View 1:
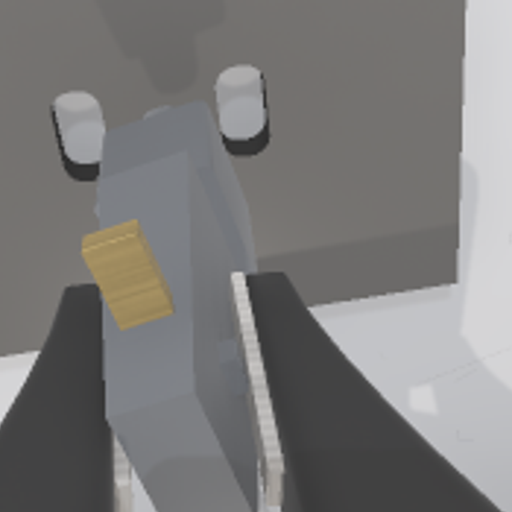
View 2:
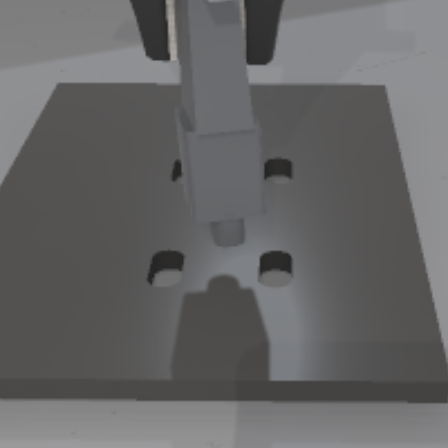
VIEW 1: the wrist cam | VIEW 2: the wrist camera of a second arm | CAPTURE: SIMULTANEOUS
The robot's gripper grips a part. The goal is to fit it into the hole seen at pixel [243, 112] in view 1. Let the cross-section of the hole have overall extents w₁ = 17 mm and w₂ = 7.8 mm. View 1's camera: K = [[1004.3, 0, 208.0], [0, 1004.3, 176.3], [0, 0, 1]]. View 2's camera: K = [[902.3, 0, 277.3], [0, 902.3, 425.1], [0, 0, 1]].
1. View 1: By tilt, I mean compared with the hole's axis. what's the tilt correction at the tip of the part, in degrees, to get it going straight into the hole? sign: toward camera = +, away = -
+6°
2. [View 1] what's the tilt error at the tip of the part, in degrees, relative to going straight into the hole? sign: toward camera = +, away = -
-6°
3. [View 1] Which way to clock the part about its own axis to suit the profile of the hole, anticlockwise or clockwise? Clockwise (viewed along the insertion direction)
clockwise
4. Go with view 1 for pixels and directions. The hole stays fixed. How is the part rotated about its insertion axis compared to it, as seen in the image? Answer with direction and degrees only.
counterclockwise 12 degrees
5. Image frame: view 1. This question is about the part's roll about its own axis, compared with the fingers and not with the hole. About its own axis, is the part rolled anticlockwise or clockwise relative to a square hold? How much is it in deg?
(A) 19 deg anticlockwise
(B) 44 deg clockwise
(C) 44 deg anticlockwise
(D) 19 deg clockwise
A
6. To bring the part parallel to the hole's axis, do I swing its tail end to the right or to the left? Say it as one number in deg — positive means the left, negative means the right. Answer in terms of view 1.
-3
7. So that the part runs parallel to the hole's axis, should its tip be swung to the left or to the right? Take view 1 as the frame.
left
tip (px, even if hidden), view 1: (176, 151)
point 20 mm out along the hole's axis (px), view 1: (261, 183)
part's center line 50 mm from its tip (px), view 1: (182, 363)
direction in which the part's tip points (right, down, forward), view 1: [-0.04, -0.48, 0.88]
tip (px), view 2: (226, 233)
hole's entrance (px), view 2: (275, 268)
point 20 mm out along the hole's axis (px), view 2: (275, 190)
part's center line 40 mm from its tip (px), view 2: (210, 51)
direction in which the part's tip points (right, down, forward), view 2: [0.05, 0.83, 0.56]
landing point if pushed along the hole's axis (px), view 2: (227, 267)
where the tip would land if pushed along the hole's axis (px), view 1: (172, 121)
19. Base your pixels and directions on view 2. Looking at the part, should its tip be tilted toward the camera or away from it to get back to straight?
away
